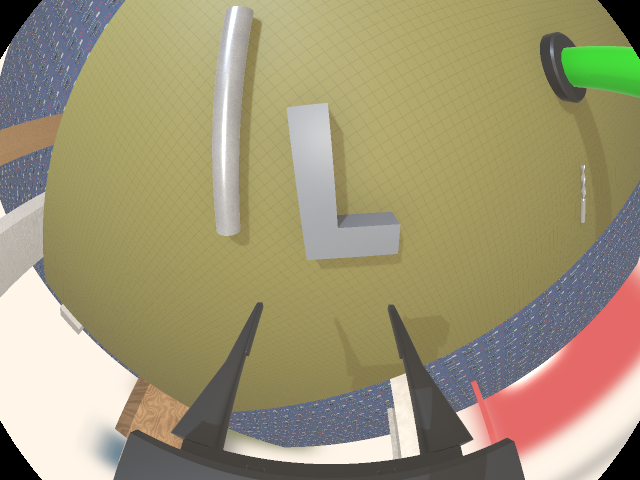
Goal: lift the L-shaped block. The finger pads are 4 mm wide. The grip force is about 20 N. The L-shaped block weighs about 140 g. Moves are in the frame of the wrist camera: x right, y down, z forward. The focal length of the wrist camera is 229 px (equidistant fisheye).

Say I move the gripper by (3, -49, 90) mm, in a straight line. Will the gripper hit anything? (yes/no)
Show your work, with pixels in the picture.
Path of the gripper's tip: (325, 307) to (326, 227)
Height above the table: 108 mm to 5 mm
After 80 mm, a finger hits the L-shaped block at (369, 237).
Answer: yes

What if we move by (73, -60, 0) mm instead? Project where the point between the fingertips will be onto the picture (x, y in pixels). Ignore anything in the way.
(445, 203)

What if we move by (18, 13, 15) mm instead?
(353, 318)

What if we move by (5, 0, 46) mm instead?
(330, 289)

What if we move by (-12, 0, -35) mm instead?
(298, 330)
